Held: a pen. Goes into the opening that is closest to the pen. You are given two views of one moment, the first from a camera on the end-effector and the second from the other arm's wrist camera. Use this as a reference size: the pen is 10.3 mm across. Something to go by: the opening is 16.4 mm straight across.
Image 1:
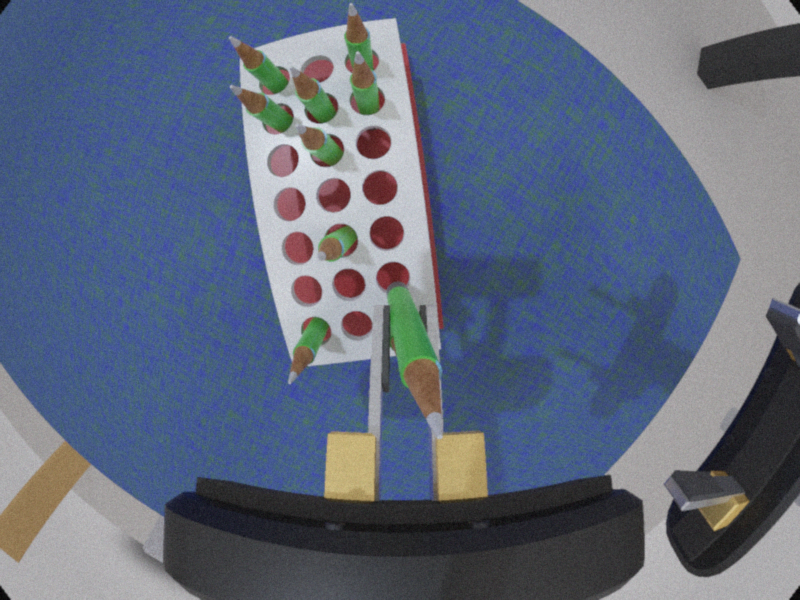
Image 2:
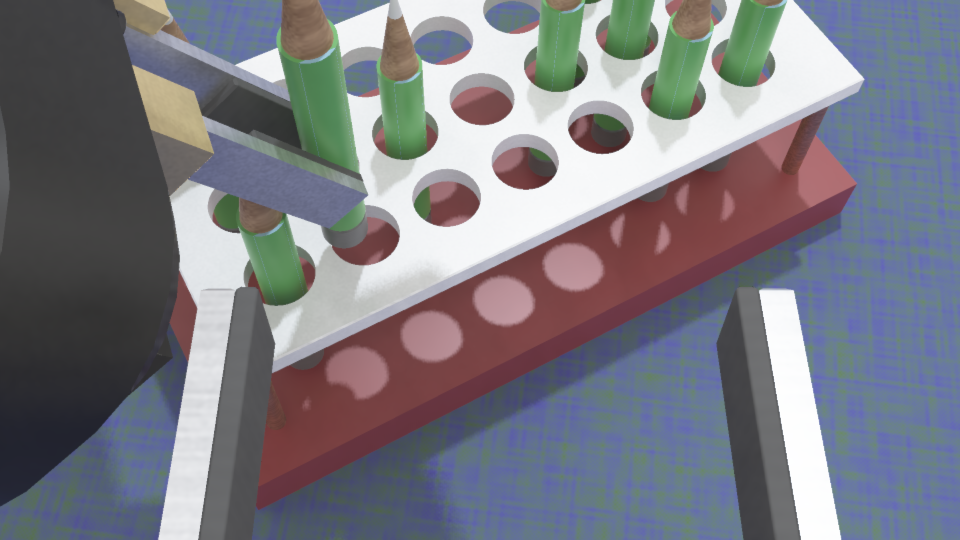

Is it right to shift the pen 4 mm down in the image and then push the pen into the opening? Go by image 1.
No. That move goes the wrong way. Swing the pen's tail end 3° left, pivoting on its leading end. Shift the pen 4 mm up in the image. Then guide it straight in.
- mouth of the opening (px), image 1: (393, 278)
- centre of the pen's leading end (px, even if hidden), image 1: (397, 292)
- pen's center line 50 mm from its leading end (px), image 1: (411, 340)
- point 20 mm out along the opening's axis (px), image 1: (394, 290)
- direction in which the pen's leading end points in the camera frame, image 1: [-0.09, -0.32, 0.94]
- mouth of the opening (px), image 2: (364, 234)
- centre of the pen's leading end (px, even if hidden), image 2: (345, 229)
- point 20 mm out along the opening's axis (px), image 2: (357, 187)
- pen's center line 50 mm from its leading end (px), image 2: (320, 102)
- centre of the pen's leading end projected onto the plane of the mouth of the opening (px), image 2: (348, 246)
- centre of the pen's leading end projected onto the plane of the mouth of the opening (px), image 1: (396, 287)

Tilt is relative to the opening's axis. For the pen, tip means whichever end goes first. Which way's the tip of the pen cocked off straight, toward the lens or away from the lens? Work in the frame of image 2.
Away

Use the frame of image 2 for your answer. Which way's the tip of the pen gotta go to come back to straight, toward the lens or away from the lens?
Toward
